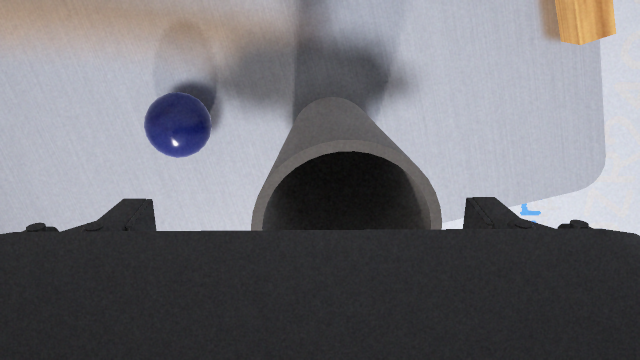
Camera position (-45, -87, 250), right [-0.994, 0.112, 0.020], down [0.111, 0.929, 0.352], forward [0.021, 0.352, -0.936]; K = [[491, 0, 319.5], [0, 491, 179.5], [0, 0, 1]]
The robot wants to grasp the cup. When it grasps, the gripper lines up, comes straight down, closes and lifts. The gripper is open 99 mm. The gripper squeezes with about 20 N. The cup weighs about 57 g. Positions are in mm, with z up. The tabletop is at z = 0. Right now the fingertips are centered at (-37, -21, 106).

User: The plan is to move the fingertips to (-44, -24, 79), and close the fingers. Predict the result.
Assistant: It's held firmly, and lifts cleanly.
